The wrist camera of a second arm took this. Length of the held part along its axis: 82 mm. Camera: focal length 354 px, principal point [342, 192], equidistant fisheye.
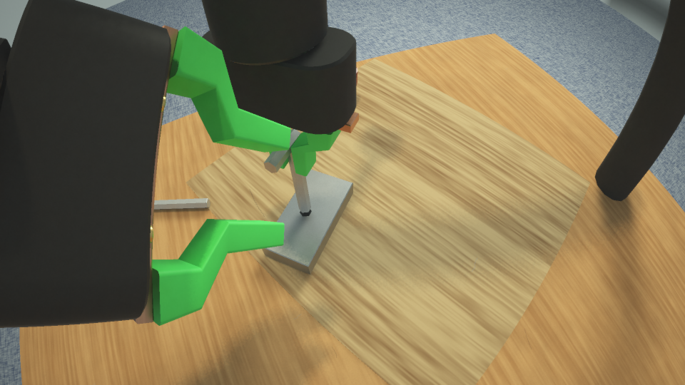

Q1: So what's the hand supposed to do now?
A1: It's lined up and straight, so slide it straight in.
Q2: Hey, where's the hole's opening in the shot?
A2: [305, 211]
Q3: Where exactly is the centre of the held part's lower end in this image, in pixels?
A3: [305, 208]
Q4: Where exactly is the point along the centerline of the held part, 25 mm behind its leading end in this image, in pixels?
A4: [301, 189]
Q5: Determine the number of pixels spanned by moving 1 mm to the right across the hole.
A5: 1.2
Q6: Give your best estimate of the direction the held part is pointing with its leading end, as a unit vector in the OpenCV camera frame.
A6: [0.03, 0.62, 0.79]
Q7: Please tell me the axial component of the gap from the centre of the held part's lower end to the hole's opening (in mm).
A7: 4.6 mm
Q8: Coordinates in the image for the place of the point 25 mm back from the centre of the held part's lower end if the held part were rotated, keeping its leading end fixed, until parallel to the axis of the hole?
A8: [301, 189]
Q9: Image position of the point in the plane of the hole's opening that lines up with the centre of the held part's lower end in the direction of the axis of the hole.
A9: [305, 211]
